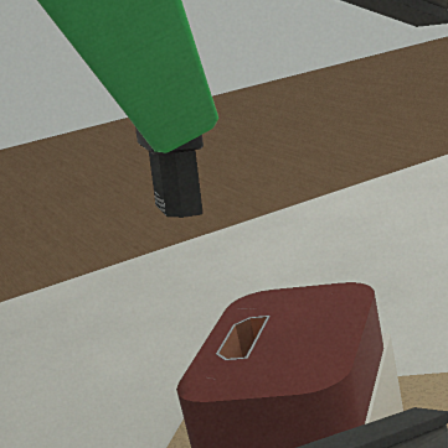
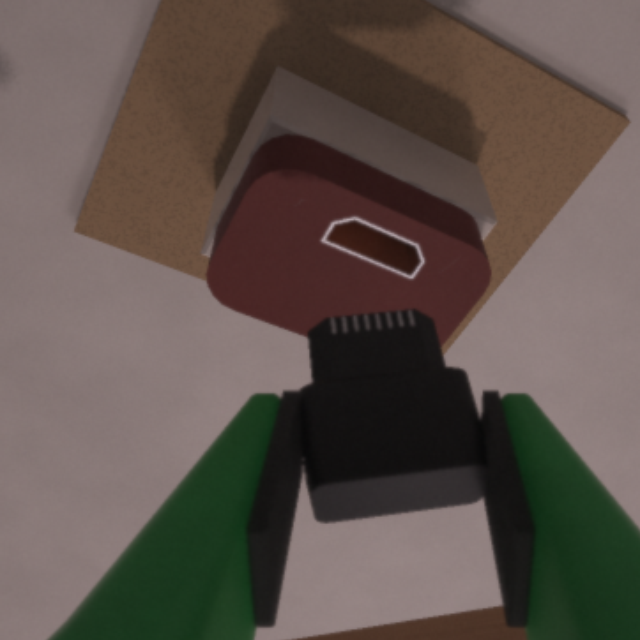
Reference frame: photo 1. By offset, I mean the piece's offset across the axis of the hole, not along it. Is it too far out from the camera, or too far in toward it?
Too far in toward the camera, 4.4 mm.
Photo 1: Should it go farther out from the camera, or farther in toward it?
Farther out from the camera, 4.4 mm.
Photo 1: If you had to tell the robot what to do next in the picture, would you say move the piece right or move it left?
I'd say move it right.
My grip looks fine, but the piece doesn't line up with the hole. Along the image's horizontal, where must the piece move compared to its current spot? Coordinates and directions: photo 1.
To the right of it.
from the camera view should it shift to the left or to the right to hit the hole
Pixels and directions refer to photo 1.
to the right
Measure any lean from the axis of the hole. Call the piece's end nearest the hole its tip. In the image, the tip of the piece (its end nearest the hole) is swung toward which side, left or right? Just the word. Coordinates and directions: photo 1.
left
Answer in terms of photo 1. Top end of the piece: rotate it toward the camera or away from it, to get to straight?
Toward
